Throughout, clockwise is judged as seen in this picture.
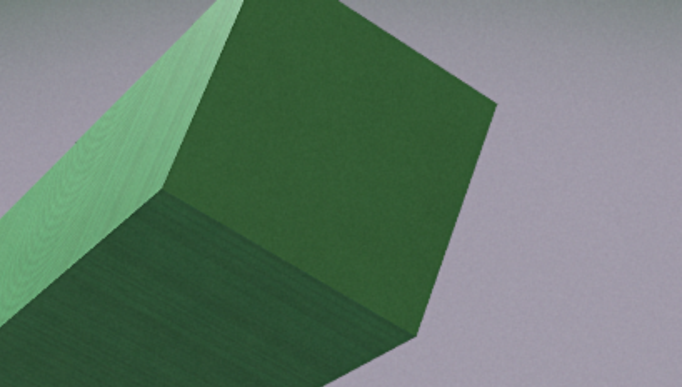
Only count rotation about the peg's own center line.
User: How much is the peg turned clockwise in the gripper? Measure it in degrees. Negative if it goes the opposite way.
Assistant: 6.0

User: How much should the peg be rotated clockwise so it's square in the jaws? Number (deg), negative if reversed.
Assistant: -6.0
